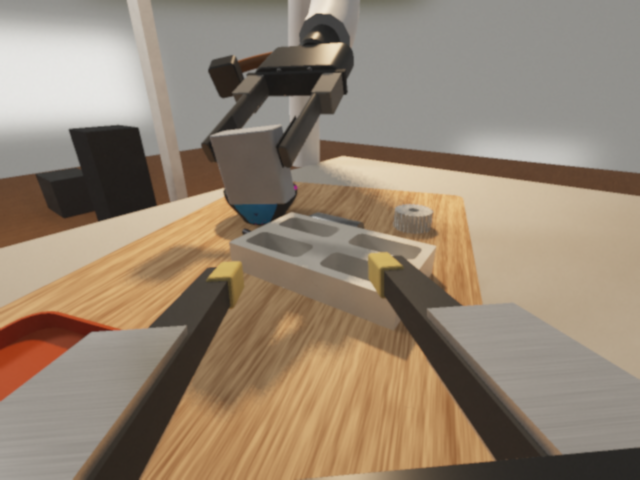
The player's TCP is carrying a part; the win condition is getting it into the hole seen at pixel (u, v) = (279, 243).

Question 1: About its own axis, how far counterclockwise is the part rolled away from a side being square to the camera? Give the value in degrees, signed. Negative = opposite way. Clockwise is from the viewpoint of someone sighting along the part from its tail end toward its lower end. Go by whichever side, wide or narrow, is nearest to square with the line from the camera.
-33
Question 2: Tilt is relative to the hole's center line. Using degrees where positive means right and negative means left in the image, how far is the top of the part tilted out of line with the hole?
-8°
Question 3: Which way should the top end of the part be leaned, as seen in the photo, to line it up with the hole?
Right
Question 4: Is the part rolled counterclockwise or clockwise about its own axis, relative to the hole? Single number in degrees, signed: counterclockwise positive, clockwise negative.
14
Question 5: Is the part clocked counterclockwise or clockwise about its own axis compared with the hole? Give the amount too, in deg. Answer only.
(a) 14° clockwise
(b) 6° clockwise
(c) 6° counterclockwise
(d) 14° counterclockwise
d
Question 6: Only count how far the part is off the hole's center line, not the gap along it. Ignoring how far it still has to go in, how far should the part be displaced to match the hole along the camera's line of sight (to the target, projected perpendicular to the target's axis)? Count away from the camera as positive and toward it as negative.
-12.4 mm
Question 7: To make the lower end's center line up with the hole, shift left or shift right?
right
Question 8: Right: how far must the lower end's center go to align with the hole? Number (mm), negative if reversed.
11.9
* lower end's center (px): [262, 199]
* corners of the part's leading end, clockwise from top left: [229, 204], [241, 195], [296, 194], [285, 203]
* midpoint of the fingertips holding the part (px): [244, 155]
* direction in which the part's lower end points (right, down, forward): [0.15, 0.88, 0.45]
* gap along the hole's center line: 39.4 mm
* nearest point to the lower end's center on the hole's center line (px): [276, 202]
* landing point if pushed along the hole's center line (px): [265, 238]
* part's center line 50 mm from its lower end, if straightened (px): [257, 142]
